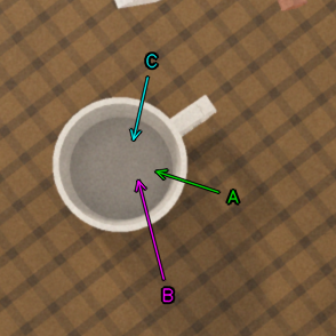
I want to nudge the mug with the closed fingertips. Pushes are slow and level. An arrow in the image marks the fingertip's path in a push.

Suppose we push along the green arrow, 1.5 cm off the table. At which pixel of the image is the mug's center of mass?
(128, 161)

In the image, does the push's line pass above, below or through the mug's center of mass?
Through it

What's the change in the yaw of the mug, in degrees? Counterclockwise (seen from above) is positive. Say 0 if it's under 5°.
0
